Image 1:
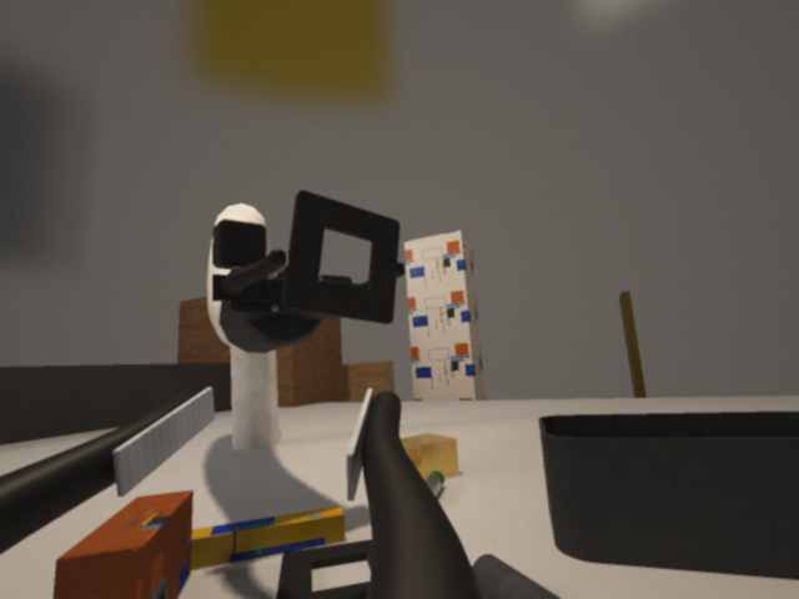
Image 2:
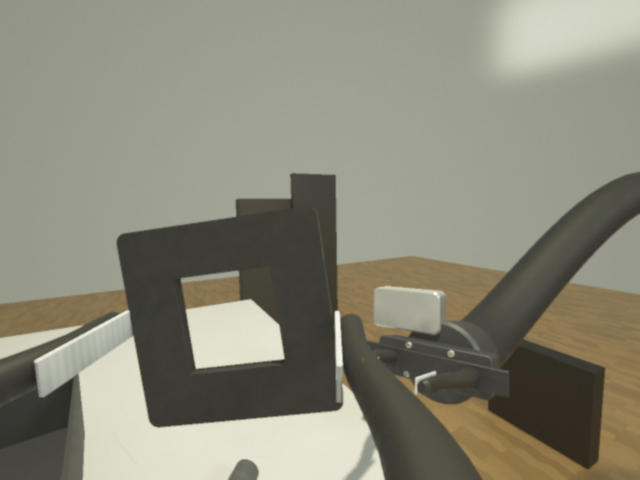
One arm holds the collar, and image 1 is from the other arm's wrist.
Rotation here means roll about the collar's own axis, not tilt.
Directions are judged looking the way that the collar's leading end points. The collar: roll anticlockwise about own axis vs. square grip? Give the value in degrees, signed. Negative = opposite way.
8

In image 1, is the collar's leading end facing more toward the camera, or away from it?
Toward

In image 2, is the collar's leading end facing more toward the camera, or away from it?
Away
